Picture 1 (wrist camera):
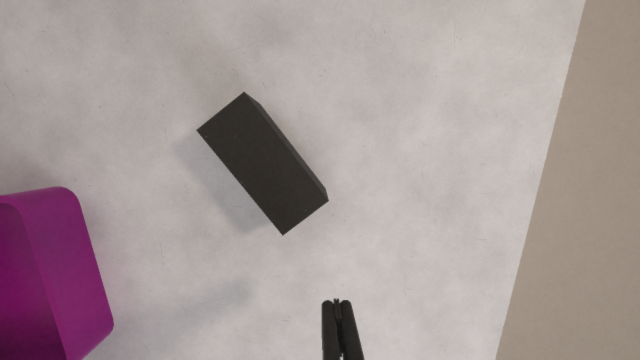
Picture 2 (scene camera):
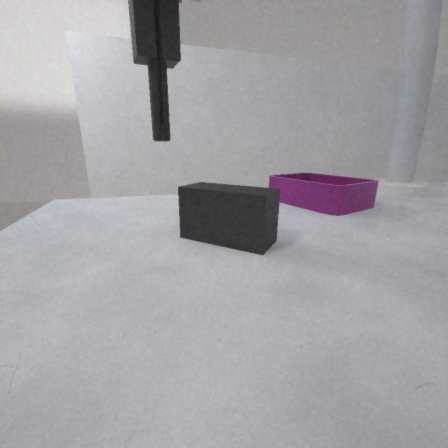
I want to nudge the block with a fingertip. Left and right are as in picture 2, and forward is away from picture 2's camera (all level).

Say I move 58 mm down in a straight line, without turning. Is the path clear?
Yes.
